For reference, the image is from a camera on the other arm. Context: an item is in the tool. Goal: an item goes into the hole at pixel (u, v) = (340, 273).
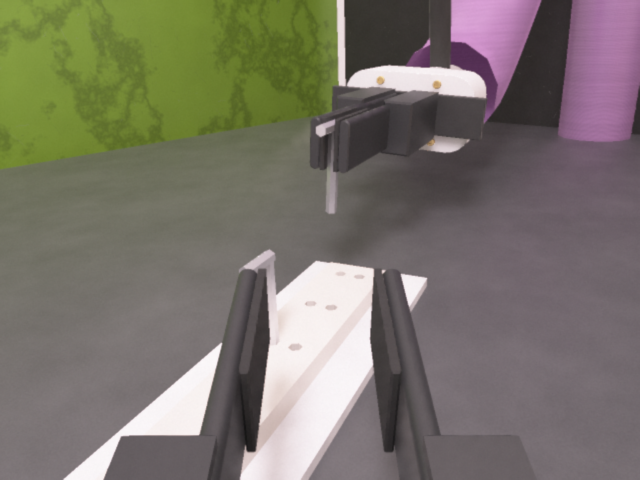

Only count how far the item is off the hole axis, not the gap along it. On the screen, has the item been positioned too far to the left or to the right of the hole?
It has been positioned too far to the left.

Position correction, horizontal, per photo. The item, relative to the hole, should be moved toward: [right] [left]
Right

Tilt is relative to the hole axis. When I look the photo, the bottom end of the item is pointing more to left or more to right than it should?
left

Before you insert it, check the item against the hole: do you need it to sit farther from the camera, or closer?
Closer

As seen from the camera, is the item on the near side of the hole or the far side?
far

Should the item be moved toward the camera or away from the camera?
toward the camera
